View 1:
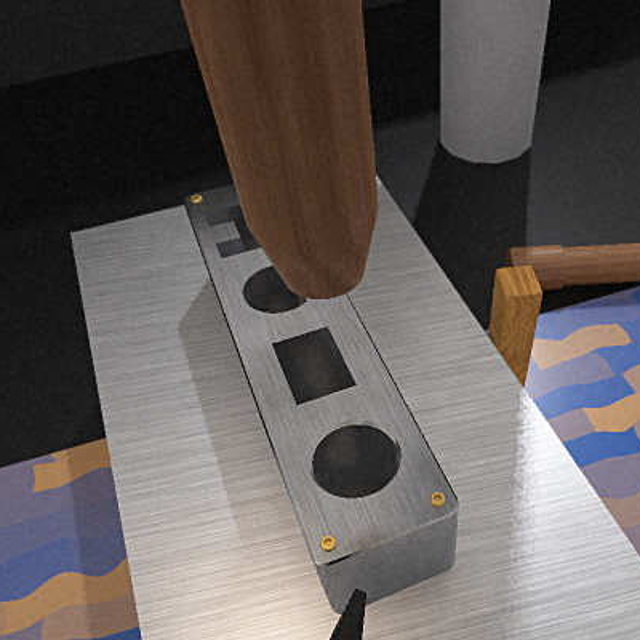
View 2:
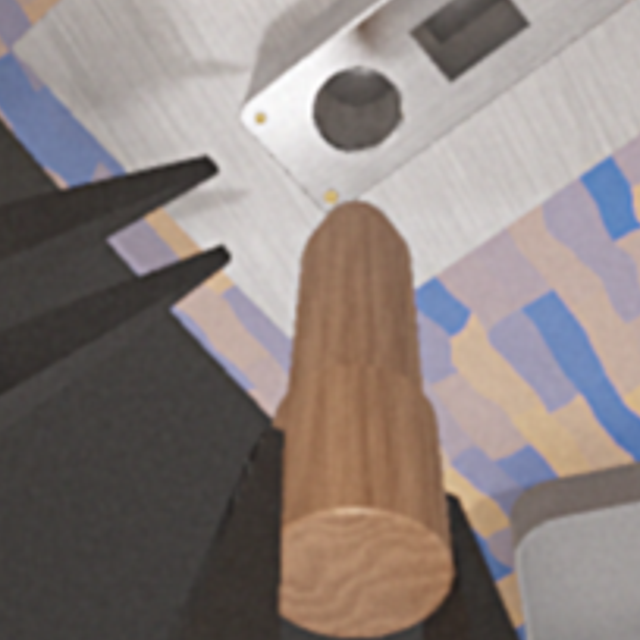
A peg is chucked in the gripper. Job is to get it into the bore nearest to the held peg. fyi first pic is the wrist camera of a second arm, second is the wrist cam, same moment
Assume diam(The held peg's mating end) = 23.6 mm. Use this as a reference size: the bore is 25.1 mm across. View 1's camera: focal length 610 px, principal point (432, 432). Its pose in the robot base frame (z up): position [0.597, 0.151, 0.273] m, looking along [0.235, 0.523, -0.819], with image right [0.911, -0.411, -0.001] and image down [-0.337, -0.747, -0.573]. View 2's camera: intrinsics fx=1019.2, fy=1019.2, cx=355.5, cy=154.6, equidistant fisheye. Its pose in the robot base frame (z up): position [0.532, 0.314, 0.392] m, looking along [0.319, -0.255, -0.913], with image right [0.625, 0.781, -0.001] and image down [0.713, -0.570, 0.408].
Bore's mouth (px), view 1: (355, 457)
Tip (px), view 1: (323, 271)
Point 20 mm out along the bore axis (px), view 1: (347, 416)
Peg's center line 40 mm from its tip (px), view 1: (282, 51)
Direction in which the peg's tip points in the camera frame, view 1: [0.00, 0.57, 0.82]
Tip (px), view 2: (356, 231)
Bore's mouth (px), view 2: (357, 111)
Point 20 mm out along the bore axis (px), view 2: (358, 139)
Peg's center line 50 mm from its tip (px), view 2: (355, 363)
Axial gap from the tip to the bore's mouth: 69.2 mm
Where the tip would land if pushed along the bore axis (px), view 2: (356, 115)
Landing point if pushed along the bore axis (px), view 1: (358, 459)
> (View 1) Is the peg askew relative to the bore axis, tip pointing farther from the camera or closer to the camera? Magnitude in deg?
0 degrees
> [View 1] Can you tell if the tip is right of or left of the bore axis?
Right
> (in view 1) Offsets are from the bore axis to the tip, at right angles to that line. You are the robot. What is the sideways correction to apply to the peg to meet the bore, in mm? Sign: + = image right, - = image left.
-0.9 mm
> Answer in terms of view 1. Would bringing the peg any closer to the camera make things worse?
Yes
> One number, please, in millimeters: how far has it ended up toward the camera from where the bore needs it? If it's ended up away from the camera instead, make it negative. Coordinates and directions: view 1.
+1.0 mm
